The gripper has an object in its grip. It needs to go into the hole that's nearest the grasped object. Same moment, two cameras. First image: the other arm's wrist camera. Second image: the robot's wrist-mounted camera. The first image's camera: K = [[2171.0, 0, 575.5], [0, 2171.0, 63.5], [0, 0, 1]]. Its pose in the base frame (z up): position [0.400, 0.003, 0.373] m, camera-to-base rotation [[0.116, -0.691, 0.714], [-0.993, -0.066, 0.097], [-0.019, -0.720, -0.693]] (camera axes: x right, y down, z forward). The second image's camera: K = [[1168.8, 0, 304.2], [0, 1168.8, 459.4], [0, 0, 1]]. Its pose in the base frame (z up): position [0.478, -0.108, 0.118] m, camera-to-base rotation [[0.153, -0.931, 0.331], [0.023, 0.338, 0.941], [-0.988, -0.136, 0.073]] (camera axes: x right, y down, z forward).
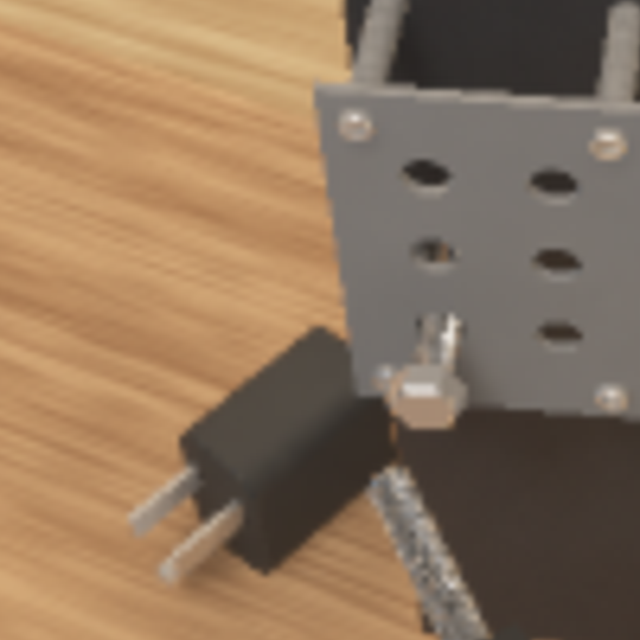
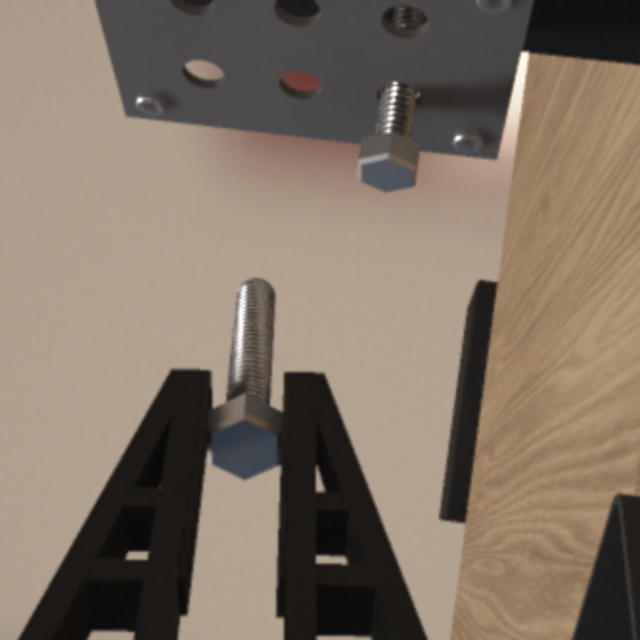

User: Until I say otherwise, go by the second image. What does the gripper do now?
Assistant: Swing the object's tail end 3 degrees left and 34 degrees away from the camera, pivoting on its leading end. Shift the object 1 mm right. Then slide it straight in.

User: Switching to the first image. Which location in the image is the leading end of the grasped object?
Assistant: [388, 480]

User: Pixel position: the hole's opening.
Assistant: [433, 256]

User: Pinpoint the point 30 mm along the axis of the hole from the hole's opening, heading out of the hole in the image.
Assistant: [396, 428]

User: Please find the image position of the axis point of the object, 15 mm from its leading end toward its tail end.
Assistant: [435, 578]

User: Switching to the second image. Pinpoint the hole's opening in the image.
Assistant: [300, 85]

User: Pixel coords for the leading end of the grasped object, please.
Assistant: [256, 294]

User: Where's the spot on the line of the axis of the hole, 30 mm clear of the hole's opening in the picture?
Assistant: [270, 245]

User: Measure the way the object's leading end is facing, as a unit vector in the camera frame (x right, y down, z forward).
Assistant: [0.01, -0.61, 0.79]

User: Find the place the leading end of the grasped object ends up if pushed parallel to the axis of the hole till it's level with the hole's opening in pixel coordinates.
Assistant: [296, 83]

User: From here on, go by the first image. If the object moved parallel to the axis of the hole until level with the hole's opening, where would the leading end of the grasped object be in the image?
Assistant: [436, 253]
